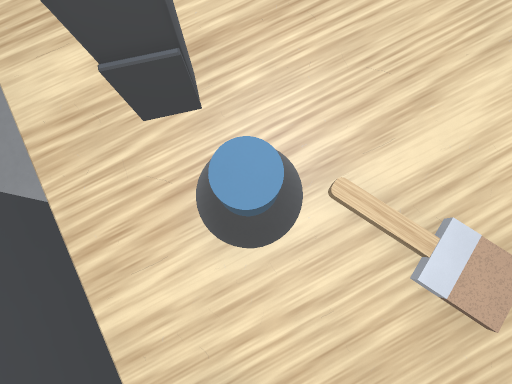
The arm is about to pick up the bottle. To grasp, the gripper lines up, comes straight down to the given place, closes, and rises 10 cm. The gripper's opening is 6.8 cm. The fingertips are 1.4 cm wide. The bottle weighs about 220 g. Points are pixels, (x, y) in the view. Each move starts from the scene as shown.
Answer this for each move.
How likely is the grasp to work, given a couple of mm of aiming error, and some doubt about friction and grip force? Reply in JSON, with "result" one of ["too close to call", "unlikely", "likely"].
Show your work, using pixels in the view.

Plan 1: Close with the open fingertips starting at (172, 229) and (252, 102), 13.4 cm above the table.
Way in: clear.
The fingers overlap it by 2.3 cm from their tips.
They meet a corner or a slope.
That's too steep for friction to hold.
Answer: {"result": "unlikely"}

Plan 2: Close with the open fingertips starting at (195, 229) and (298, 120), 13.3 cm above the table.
Way in: clear.
The fingers overlap it by 2.4 cm from their tips.
Width at the pads: 2.8 cm
Once gripped, the pads press on it head-on.
Weight: about 220 g
Center of mass: (251, 205), 0.3 cm horizontally from the middle of where it's gripped
The pads can hold that.
Answer: {"result": "likely"}

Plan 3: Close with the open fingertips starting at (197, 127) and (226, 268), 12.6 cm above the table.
Way in: clear.
The fingers overlap it by 3.1 cm from their tips.
They meet a corner or a slope.
That's too steep for friction to hold.
Answer: {"result": "unlikely"}

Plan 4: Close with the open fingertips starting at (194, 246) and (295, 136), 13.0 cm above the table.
Way in: clear.
The fingers overlap it by 2.7 cm from their tips.
Width at the pads: 2.9 cm
Once gripped, the pads press on it about 30° from head-on.
Weight: about 220 g
Center of mass: (251, 205), 0.1 cm horizontally from the middle of where it's gripped
The pads can hold that.
Answer: {"result": "likely"}

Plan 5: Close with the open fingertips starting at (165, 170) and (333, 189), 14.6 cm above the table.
Way in: clear.
The fingers overlap it by 1.1 cm from their tips.
Width at the pads: 2.7 cm
Once gripped, the pads press on it head-on.
Weight: about 220 g
Center of mass: (251, 205), 0.0 cm horizontally from the middle of where it's gripped
The pads can hold that.
Answer: {"result": "likely"}

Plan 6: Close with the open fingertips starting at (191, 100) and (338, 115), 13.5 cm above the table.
Way in: clear.
Between the pads: nothing. They close 1.5 cm to the side of it.
Answer: {"result": "unlikely"}
